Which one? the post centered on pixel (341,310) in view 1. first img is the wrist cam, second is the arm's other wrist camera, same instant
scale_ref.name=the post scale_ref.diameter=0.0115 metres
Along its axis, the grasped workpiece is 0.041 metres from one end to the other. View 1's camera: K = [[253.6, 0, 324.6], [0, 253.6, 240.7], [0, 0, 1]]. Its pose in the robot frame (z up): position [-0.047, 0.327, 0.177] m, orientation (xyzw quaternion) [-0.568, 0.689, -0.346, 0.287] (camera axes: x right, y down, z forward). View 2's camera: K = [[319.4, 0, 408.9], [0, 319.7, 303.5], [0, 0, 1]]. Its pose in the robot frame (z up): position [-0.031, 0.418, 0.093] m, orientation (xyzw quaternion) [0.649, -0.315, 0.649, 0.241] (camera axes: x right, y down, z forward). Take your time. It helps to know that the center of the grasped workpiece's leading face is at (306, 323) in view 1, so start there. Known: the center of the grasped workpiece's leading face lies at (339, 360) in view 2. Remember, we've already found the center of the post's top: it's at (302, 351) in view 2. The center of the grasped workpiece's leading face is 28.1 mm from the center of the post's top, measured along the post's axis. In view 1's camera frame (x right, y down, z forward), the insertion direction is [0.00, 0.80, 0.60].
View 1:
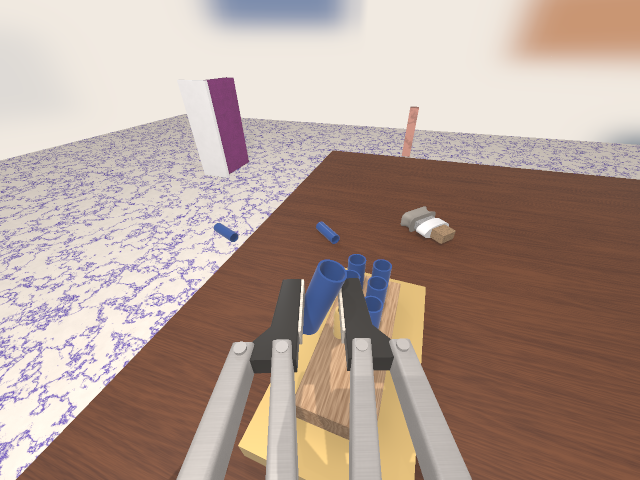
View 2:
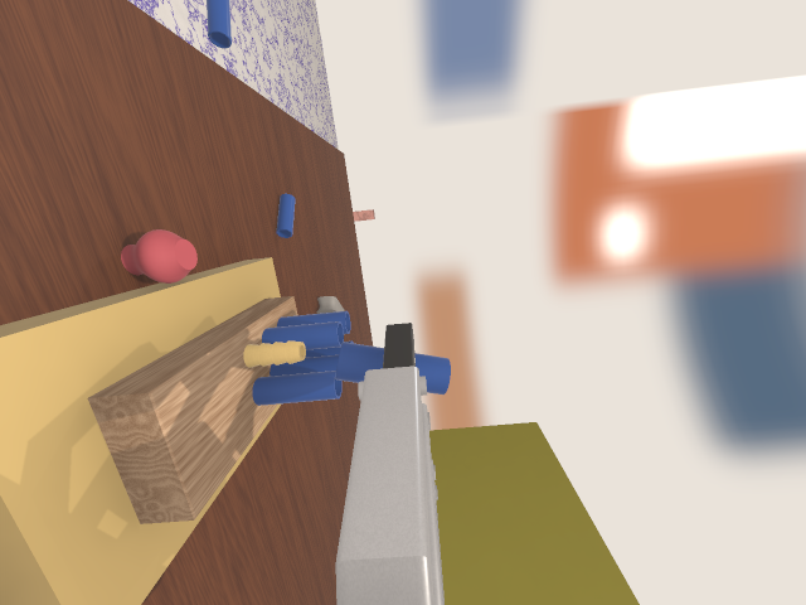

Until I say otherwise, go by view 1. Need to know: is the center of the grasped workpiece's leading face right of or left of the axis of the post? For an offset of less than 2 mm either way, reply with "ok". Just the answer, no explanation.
Left

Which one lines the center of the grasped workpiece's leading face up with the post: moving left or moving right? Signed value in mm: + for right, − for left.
21

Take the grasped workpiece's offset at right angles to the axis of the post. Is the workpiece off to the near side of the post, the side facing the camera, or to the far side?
near

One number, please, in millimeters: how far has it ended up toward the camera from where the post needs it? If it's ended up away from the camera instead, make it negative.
+31 mm

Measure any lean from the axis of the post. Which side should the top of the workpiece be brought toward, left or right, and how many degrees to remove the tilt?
Left, 19°
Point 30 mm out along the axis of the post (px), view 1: (343, 279)
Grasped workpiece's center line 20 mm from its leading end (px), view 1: (318, 300)
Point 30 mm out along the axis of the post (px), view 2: (362, 345)
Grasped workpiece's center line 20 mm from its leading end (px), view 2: (392, 368)
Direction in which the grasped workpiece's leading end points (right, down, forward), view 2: [-0.97, -0.17, -0.14]
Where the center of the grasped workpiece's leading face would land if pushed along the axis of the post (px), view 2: (264, 367)
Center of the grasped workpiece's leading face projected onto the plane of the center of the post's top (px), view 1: (309, 351)
